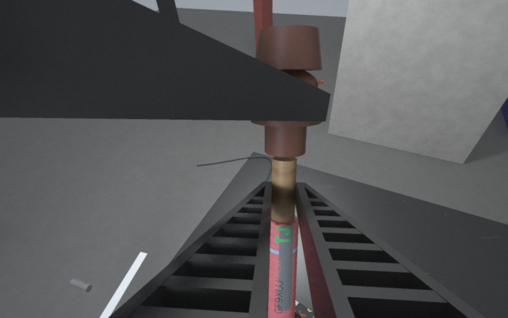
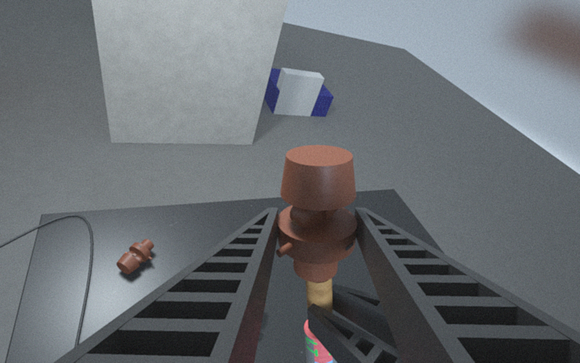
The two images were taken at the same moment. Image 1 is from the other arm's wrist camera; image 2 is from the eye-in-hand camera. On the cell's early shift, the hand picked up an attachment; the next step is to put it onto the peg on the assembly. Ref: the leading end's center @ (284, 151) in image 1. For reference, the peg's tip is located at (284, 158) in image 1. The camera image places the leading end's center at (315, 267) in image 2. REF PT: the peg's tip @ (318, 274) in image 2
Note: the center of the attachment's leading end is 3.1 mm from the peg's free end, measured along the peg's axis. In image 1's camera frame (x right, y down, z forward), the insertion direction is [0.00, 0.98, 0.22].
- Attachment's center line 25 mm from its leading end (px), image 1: (286, 101)
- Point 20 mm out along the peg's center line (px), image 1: (285, 118)
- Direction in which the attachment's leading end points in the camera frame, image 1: [0.01, 0.95, 0.30]
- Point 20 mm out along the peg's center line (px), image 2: (316, 236)
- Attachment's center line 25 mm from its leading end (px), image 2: (316, 221)
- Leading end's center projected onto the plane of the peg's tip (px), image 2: (315, 272)
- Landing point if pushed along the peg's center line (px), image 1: (284, 157)
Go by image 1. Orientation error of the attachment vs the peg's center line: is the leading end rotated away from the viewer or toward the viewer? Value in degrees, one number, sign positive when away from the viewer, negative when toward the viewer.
5
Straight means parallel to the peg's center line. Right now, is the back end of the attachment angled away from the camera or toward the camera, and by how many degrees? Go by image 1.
Toward the camera, 5 degrees
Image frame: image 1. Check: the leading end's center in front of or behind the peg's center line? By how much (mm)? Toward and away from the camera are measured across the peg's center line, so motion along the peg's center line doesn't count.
1.8 mm behind
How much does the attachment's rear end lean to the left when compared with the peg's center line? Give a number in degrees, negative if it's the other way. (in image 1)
0
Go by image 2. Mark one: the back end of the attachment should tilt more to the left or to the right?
left
